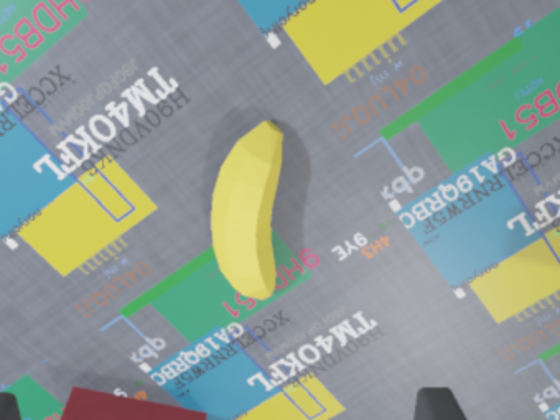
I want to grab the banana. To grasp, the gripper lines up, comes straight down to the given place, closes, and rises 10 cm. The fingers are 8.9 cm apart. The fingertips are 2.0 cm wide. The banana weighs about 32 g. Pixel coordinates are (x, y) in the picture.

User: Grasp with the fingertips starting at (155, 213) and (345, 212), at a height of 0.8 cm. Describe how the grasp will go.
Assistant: It's held firmly, and lifts cleanly.
